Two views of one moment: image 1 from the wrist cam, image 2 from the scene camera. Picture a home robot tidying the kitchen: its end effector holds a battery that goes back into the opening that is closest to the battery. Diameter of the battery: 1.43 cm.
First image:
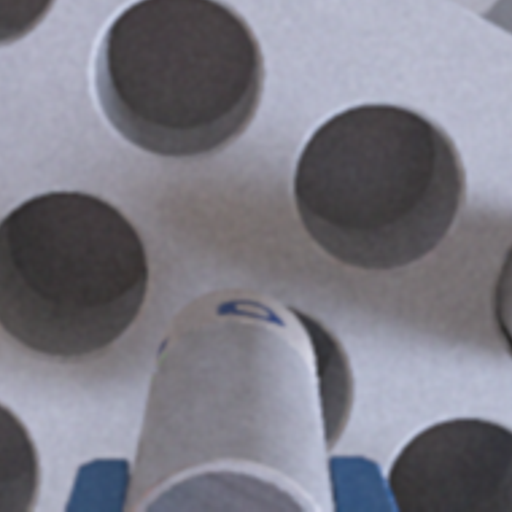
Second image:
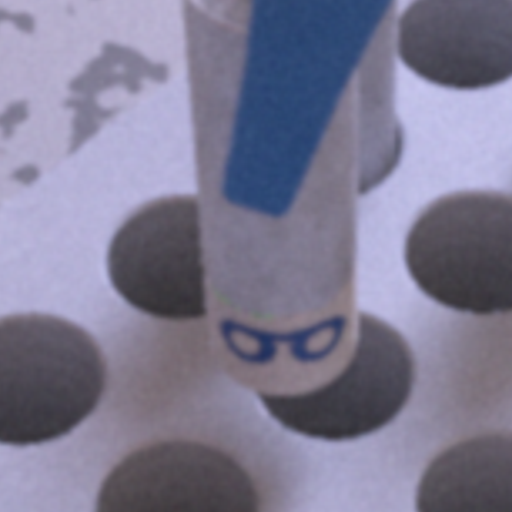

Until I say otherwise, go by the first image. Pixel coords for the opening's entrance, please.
(265, 388)
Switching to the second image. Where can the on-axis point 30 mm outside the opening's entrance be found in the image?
(333, 173)
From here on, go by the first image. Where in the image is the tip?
(234, 366)
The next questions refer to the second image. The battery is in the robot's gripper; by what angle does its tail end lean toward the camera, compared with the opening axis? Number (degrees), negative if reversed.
1
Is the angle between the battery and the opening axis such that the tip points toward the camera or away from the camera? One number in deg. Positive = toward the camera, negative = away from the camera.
-1
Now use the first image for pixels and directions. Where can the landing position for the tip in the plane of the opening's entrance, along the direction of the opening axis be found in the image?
(233, 343)
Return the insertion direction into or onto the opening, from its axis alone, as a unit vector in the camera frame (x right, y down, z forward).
[0.03, 0.01, 1.00]
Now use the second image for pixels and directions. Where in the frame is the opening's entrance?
(333, 373)
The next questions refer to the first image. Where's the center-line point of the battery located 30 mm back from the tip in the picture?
(230, 472)
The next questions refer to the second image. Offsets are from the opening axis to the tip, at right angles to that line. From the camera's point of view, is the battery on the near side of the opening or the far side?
The near side.
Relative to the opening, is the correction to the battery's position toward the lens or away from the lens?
Away from the lens
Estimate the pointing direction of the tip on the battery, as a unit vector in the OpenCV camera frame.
[0.04, 0.57, 0.82]
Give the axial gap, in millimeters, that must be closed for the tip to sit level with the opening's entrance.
8 mm
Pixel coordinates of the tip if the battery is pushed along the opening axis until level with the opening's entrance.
(284, 388)
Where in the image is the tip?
(283, 337)
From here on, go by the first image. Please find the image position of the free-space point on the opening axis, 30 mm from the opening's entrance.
(275, 493)
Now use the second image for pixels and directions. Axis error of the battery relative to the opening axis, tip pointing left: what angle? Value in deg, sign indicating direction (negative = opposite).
0
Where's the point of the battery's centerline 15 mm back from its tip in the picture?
(279, 239)
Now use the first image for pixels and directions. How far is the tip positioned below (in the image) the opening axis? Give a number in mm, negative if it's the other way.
-4
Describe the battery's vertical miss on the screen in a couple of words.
Too far up
